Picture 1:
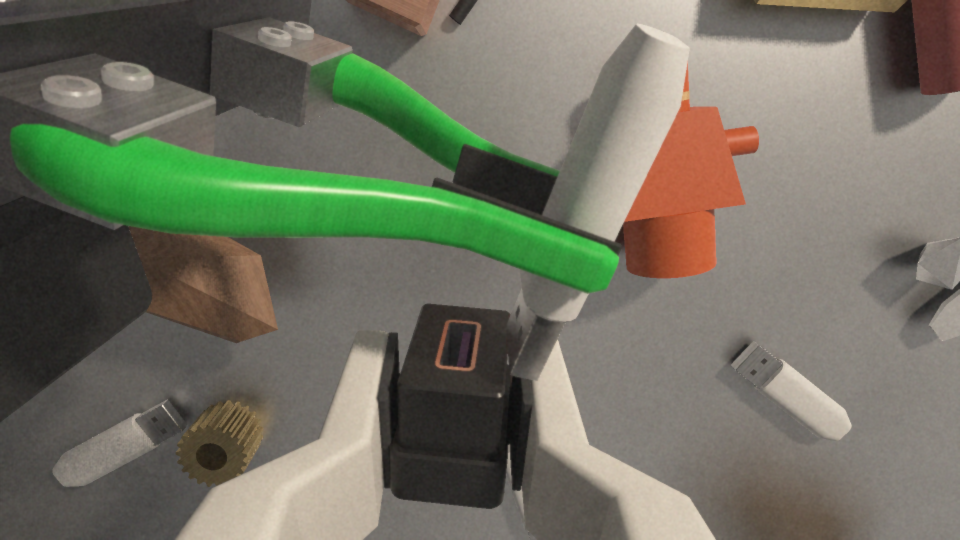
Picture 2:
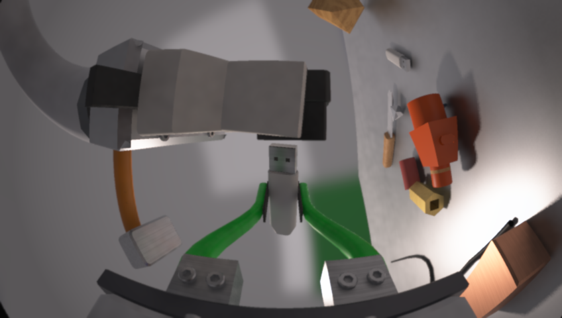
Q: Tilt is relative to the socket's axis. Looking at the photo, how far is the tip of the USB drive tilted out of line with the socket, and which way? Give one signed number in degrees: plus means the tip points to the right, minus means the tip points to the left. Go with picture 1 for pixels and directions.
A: -14°

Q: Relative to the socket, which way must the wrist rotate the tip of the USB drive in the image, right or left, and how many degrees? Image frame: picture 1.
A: Right, 14 degrees

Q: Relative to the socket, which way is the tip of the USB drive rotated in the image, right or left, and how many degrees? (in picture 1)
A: Left, 14 degrees

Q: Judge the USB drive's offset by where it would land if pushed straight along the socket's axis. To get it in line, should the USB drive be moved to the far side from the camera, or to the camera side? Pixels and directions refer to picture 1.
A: To the far side from the camera, 5.5 mm.

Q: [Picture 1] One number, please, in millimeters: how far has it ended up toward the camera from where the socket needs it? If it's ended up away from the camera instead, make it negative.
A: +5.5 mm

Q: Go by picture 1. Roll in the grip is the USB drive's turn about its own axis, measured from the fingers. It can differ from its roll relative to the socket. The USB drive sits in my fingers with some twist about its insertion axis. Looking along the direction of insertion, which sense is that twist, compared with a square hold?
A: Counterclockwise

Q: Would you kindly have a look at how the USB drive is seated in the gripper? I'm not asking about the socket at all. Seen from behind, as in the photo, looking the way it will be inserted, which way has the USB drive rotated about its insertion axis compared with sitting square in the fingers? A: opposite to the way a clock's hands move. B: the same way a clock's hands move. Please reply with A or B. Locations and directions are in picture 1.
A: A

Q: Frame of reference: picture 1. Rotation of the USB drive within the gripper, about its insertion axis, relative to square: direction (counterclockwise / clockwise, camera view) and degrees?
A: counterclockwise, 14°

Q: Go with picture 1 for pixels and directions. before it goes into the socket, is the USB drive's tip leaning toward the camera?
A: no

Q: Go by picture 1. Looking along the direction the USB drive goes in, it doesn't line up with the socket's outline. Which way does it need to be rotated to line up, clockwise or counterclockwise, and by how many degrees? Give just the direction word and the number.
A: clockwise 7

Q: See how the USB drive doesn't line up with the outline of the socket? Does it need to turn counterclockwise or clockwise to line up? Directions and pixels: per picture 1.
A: clockwise

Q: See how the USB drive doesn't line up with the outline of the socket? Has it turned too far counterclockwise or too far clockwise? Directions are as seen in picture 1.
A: counterclockwise

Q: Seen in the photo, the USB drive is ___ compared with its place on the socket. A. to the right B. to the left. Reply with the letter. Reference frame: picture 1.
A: A

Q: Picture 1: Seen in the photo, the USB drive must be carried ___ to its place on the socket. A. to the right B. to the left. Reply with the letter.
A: B

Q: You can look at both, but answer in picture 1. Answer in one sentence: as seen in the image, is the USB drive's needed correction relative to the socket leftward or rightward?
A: Its needed correction is leftward.
